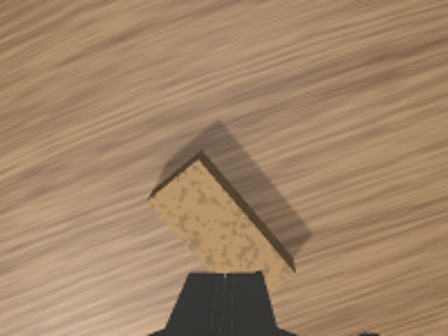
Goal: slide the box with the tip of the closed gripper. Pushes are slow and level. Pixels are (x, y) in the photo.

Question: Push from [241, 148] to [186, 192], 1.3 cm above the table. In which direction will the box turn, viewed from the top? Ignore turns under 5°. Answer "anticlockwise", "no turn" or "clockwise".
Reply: anticlockwise
